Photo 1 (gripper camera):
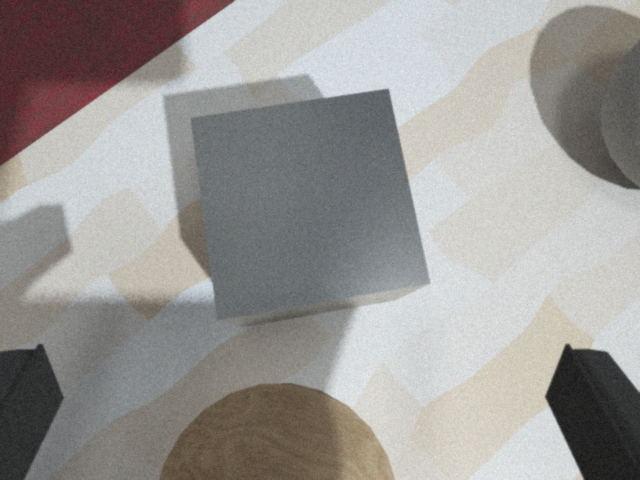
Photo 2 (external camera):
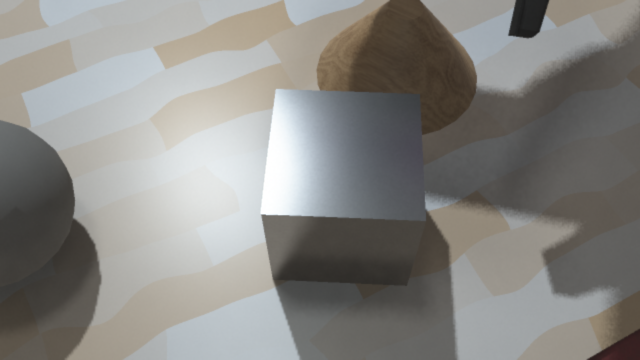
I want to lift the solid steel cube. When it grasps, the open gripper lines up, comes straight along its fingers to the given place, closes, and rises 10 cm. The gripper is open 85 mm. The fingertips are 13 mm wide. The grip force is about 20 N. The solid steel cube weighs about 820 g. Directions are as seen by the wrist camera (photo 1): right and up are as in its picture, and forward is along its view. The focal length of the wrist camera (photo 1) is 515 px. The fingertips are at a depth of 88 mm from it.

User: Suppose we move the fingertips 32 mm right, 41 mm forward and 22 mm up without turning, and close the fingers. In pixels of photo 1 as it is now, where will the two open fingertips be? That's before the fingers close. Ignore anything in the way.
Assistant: (268, 241) and (608, 242)

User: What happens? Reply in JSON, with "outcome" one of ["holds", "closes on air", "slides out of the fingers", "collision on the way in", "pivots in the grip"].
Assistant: {"outcome": "collision on the way in"}

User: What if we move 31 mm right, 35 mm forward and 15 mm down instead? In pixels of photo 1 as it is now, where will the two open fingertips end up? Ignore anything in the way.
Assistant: (263, 396) and (618, 395)

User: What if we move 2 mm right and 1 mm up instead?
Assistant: (64, 368) and (563, 367)
